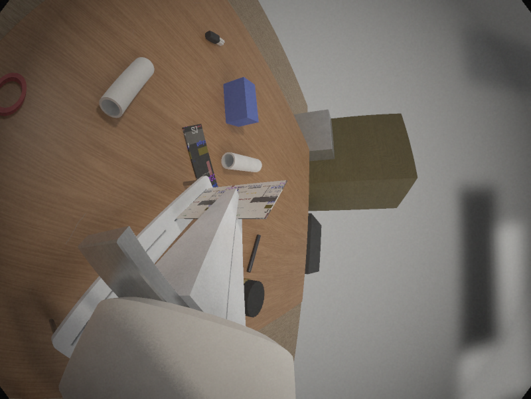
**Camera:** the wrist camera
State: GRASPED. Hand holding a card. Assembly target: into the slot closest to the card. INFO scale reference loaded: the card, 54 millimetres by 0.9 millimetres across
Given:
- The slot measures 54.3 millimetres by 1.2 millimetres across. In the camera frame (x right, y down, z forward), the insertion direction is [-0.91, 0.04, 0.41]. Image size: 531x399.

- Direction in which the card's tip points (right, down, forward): [-0.91, 0.05, 0.42]
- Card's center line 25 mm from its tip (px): [213, 200]
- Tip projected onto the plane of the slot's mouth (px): [192, 202]
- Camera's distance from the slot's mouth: 19.8 cm
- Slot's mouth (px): [192, 203]
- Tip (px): [193, 202]
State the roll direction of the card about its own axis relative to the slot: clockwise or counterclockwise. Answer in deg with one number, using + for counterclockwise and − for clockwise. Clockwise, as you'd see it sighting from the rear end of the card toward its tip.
-2
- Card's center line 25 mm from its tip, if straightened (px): [213, 201]
